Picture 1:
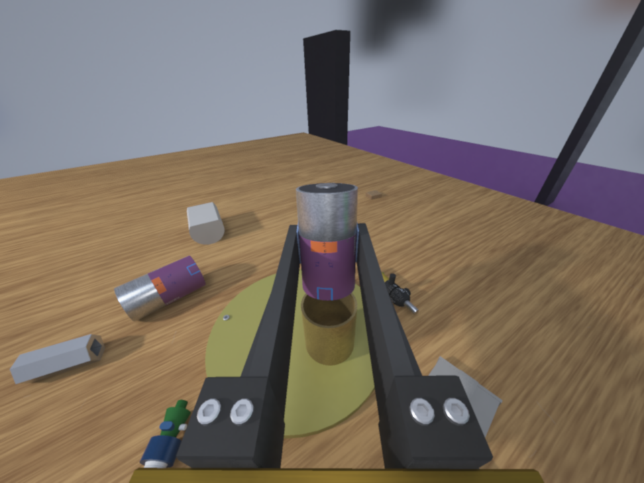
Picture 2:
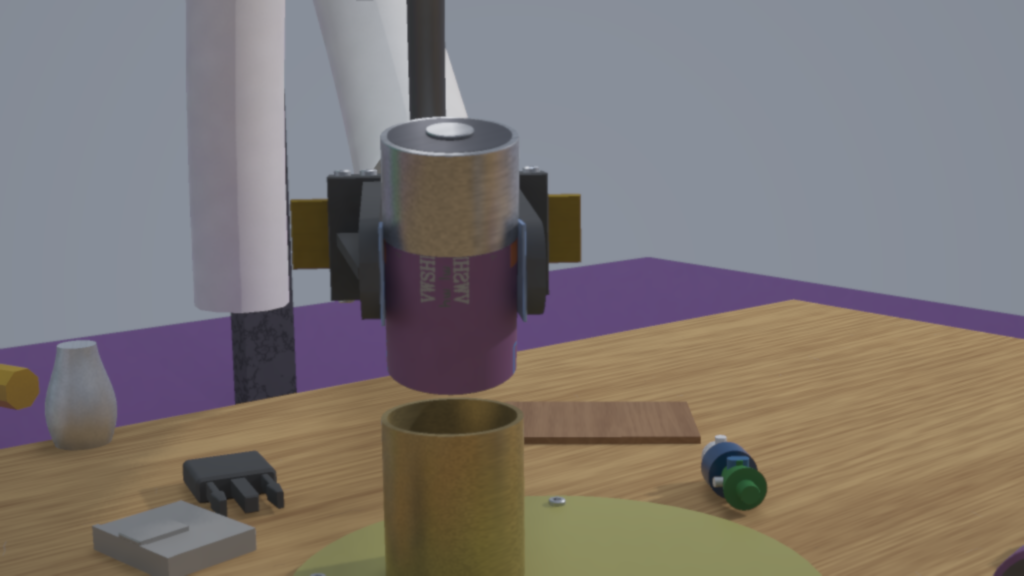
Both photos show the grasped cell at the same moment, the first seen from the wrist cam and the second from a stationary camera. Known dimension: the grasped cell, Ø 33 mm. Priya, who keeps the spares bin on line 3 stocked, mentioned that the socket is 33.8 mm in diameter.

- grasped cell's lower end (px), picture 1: x=328, y=284
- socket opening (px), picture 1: x=329, y=303
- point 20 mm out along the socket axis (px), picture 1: x=328, y=281
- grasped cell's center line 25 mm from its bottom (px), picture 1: x=327, y=248
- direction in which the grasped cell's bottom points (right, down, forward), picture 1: [0.03, 0.92, 0.38]
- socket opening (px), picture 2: x=452, y=415
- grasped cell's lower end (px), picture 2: x=451, y=366
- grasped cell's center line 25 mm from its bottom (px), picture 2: x=451, y=275
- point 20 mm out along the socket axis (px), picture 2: x=451, y=340
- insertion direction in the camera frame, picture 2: [0.01, 0.99, 0.17]
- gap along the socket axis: 14 mm
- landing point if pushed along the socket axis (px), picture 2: x=452, y=419
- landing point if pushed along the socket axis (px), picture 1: x=328, y=299
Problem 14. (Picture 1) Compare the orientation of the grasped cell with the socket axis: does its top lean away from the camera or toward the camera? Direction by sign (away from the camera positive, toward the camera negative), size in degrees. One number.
13
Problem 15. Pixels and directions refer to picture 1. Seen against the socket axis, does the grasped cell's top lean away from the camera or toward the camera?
away
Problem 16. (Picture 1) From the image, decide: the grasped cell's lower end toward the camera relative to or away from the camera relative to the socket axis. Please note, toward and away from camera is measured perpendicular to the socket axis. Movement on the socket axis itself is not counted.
away
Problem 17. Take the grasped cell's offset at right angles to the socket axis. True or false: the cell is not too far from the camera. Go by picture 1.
False
